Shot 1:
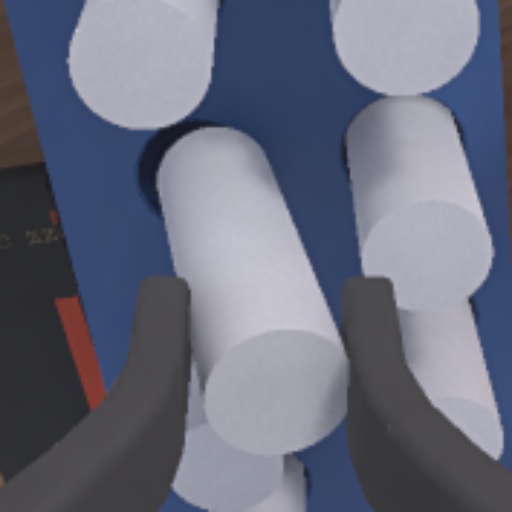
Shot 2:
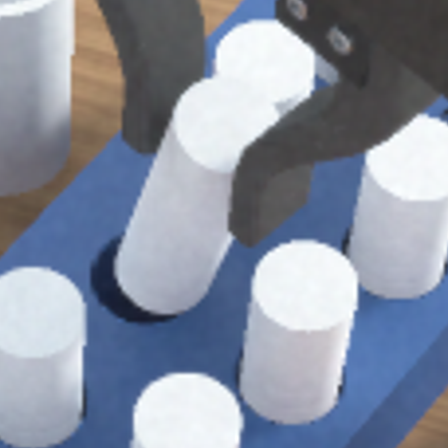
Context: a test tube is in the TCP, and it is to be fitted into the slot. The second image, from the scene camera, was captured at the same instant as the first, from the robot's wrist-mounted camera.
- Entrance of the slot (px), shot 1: [197, 176]
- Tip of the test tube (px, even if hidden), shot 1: [213, 176]
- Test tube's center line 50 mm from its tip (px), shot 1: [269, 358]
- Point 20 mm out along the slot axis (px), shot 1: [191, 242]
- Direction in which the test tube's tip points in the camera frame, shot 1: [-0.17, -0.45, 0.87]
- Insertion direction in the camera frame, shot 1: [0.00, -0.49, 0.87]
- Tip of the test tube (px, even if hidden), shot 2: [162, 272]
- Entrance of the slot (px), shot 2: [145, 277]
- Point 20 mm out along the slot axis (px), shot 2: [149, 218]
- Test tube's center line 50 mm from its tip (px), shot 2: [218, 144]
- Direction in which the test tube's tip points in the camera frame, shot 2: [-0.09, 0.37, 0.92]
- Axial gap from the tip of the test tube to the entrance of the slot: 3 mm
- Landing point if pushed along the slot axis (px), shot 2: [161, 280]
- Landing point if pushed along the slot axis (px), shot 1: [213, 167]
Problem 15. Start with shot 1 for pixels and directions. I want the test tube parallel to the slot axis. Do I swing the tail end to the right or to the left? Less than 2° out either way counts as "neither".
Left
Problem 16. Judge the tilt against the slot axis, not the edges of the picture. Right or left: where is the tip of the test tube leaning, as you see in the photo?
left
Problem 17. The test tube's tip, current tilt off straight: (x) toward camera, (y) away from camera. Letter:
y
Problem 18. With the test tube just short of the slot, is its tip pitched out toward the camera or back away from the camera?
Back away from the camera
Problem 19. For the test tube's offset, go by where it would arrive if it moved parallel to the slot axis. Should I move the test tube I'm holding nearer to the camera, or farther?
I should move it farther.
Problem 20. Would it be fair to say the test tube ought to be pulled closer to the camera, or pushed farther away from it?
pushed
